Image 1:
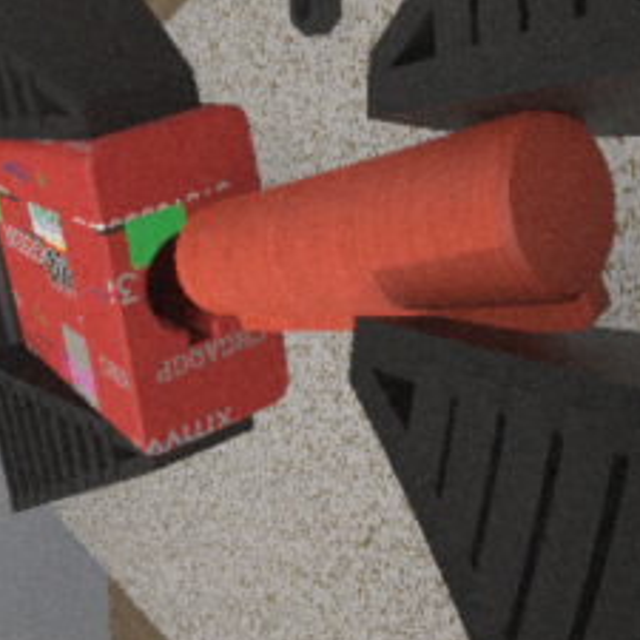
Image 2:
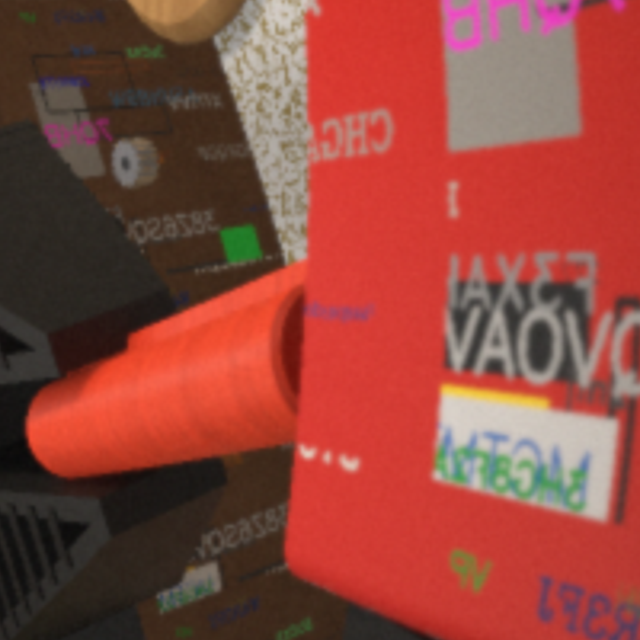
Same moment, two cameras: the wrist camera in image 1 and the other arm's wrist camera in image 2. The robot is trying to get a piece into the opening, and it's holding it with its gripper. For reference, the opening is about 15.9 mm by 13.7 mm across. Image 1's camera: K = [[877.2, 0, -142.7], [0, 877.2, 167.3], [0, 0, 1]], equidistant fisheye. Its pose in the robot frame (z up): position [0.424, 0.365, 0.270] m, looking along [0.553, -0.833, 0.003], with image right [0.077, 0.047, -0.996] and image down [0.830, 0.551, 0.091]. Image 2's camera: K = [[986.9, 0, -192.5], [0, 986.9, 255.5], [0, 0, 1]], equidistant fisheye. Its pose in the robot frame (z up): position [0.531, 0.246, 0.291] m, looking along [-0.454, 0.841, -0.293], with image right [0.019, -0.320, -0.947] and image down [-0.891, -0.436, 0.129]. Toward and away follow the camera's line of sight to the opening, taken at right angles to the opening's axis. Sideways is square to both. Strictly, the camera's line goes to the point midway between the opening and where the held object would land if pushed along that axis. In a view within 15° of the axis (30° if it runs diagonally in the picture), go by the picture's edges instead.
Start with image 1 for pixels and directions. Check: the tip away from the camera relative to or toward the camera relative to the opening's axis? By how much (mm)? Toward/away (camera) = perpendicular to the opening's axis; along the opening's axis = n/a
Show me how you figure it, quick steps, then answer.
Image 1: tip at [223, 258], opening at [193, 280]
Image 2: tip at [334, 354], opening at [411, 299]
Let g be the gap along the axis, d the offset away from image 1's camera, and s the offset downward in image 1
s ≈ -3.9 mm
In image 1 it looks 2.3 mm out along the axis: 0.53 g + 0.85 d + 0.03 s = 2.3
In image 2 it looks 6.5 mm out along the axis: 0.71 g - 0.56 d + 0.43 s = 6.5
Solving: g = 9.2 mm, d = -2.9 mm
Answer: Toward, 2.9 mm
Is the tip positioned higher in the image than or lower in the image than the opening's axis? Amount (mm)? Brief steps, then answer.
Tip at [223, 258], opening at [193, 280]
Gap along the axis ≈ 9.2 mm
Pushed straight in, it lands at [187, 245]
Its miss has a component of 29.9 px up in the image
Scale that way ≈ 7.74 px/mm
Offset = 29.9 / 7.74 = 3.9 mm
Answer: Higher, 3.9 mm
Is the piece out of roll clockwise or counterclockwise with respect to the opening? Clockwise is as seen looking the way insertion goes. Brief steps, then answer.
Across its tip, its midline runs from [197, 205] to [247, 310]
Matched to the opening, that would run from [205, 202] to [239, 314]
So it's rolled about 9° counterclockwise
Answer: Counterclockwise
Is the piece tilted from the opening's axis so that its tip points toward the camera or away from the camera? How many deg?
Away, 9°
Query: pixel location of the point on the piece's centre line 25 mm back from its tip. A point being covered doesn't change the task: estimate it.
[339, 241]
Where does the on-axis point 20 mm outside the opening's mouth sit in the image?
[278, 317]
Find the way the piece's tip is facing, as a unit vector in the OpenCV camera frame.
[-0.06, 0.16, 0.99]
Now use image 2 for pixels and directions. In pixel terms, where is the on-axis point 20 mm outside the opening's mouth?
[265, 293]
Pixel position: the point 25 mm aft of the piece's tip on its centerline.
[185, 397]
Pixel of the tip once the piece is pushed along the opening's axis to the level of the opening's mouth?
[407, 363]
